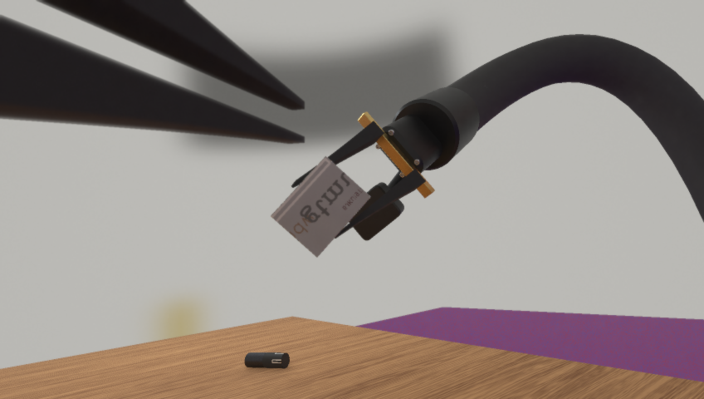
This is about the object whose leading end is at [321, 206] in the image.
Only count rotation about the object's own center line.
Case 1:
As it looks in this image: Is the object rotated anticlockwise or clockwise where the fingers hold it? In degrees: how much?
8° anticlockwise

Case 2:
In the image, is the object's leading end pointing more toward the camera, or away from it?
Toward

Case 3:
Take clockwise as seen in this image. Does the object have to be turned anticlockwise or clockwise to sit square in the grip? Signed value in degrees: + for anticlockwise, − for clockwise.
-8

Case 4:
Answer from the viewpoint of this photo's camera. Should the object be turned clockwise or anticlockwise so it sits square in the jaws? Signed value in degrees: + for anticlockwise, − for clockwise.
-8

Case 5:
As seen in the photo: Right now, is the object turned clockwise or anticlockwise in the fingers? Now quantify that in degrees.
8° anticlockwise
